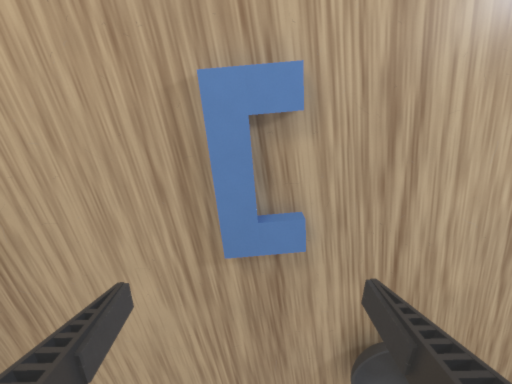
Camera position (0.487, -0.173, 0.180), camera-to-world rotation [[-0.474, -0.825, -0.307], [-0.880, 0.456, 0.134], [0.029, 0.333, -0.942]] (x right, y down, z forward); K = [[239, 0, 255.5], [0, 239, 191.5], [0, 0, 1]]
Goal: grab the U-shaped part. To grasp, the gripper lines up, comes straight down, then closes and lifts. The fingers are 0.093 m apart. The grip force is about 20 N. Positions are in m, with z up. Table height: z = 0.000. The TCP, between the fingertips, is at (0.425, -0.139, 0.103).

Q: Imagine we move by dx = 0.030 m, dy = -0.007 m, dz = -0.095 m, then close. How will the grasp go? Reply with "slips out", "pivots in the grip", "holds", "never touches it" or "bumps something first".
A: holds

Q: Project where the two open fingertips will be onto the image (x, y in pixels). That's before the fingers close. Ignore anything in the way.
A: (173, 166) and (300, 166)

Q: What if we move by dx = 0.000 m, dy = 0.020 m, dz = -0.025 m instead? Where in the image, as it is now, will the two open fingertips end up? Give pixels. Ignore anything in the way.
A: (122, 274) and (305, 272)

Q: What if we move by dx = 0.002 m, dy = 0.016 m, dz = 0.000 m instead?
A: (96, 306) and (324, 302)
